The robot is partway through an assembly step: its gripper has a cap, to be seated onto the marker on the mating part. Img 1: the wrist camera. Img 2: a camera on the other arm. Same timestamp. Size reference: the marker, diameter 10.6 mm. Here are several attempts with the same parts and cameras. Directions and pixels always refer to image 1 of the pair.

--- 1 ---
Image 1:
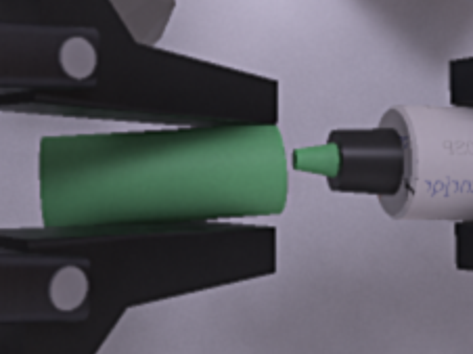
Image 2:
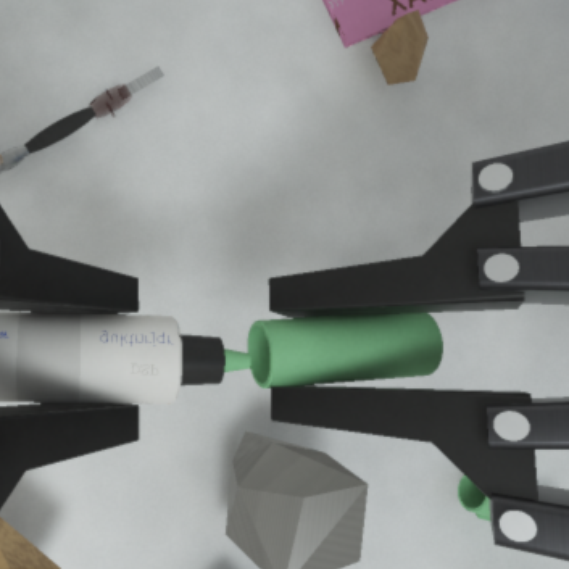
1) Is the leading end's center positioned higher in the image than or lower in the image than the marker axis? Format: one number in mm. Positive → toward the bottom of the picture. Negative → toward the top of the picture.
+1.4

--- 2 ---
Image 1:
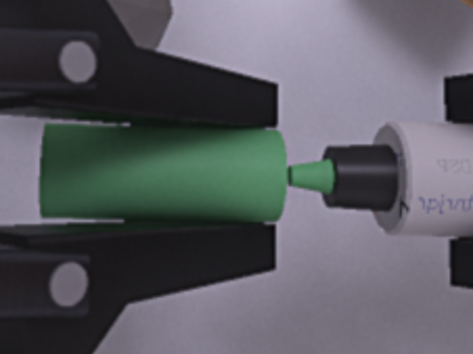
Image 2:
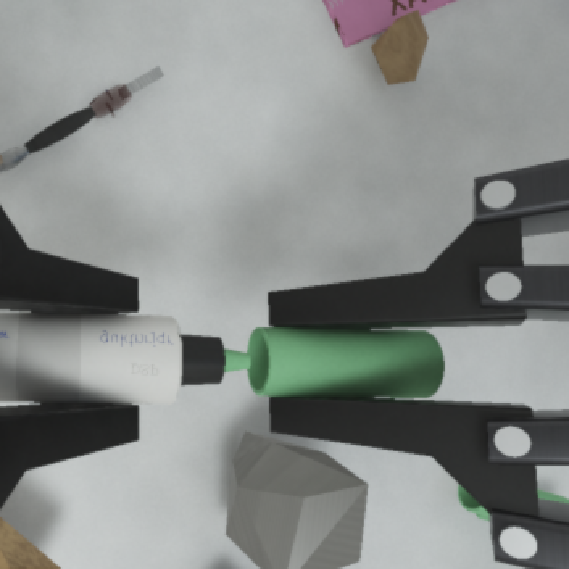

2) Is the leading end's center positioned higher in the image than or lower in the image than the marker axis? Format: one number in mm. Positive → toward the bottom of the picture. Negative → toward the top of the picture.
0.0
